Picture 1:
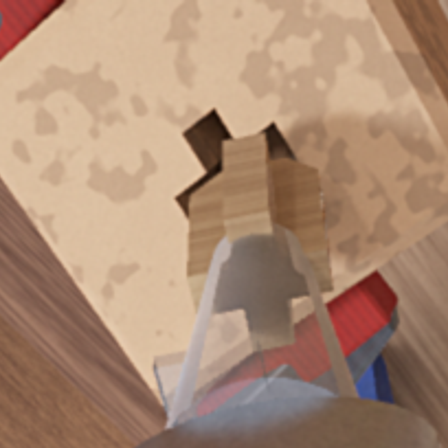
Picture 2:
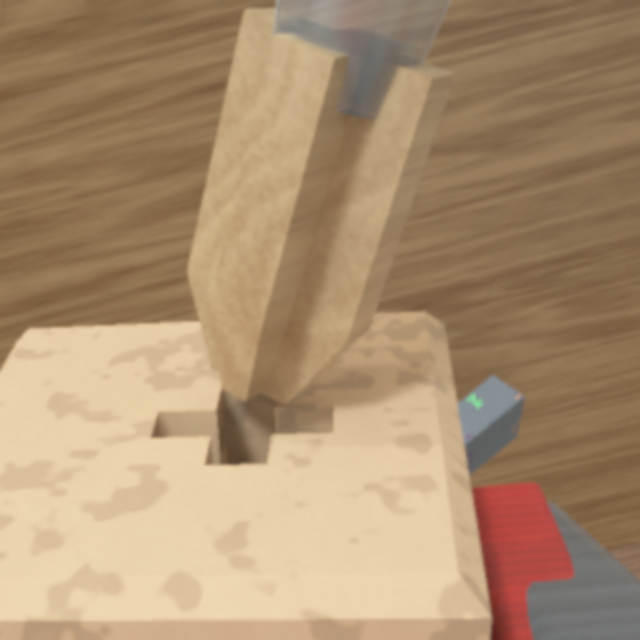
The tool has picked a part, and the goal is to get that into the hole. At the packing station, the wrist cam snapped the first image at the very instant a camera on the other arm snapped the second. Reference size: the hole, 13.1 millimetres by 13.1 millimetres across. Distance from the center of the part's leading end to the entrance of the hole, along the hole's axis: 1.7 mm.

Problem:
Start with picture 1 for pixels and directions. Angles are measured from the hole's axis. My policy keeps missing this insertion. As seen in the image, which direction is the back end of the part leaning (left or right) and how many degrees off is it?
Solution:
Right, 11 degrees
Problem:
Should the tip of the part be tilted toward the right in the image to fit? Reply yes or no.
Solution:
yes
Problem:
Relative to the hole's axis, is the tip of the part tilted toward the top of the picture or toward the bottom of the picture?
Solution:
up
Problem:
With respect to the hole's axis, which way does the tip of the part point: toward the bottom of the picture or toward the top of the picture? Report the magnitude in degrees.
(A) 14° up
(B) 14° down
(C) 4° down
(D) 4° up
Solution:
A
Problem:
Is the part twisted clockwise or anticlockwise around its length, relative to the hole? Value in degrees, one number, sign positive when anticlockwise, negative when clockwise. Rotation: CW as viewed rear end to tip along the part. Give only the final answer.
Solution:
-25
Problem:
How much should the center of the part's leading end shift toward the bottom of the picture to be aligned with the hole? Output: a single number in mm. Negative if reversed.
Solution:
0.9
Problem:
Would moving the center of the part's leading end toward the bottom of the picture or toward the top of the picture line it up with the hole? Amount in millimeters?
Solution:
0.9 mm down
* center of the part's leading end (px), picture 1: (256, 174)
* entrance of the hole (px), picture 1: (234, 179)
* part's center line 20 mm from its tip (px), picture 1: (260, 271)
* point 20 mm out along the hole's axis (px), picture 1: (192, 220)
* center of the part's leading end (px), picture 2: (255, 383)
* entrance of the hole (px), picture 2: (243, 421)
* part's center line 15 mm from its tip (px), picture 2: (314, 169)
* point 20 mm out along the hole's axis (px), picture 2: (223, 118)
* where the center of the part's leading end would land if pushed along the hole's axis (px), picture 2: (256, 405)
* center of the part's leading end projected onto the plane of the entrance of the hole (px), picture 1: (259, 171)
